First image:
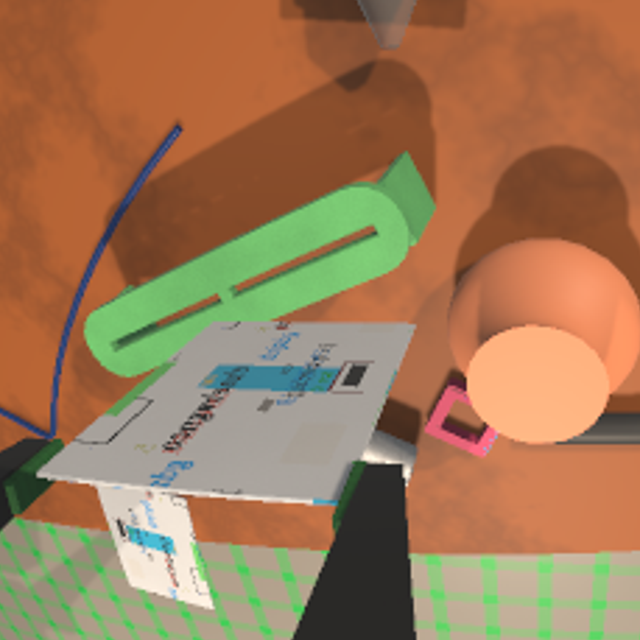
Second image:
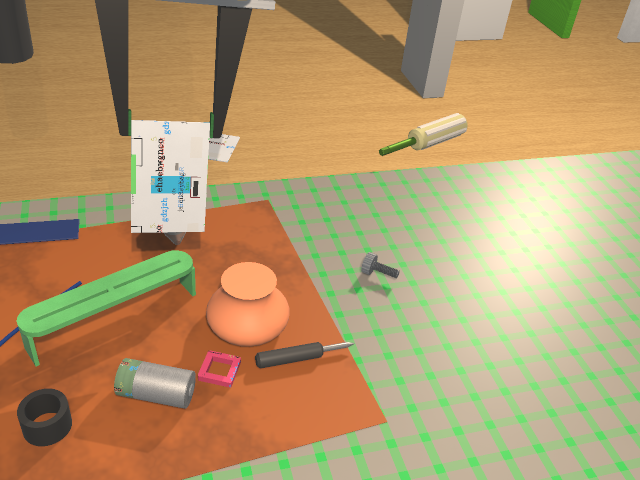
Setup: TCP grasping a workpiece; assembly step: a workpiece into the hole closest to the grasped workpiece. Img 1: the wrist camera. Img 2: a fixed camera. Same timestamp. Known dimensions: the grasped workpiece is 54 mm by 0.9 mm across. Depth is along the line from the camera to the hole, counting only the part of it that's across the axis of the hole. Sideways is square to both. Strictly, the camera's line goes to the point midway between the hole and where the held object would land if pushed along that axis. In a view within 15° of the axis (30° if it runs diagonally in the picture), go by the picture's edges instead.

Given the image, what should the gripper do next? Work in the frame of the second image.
Tilt the workpiece's rear end 5° left and 12° closer to the camera, pivoting on its leading end. Turn it 24° counterclockwise, as seen from its rear end. Move the workpiece 18.1 mm left and 1.8 mm closer to the camera. Then guide it straight in.
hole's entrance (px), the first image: (297, 263)
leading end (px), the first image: (311, 323)
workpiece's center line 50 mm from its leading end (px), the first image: (247, 401)
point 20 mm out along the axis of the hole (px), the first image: (273, 293)
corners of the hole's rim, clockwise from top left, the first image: (227, 289), (372, 225), (377, 234), (232, 297)
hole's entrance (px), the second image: (147, 273)
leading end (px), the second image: (168, 232)
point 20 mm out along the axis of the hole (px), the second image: (145, 254)
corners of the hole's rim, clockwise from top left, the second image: (112, 286), (178, 259), (180, 261), (114, 288)
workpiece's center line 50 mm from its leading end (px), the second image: (170, 169)
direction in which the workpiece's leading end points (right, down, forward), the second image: [-0.12, 0.90, 0.43]
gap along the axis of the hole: 38.0 mm
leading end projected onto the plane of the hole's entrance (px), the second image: (170, 269)
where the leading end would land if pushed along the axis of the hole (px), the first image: (353, 260)
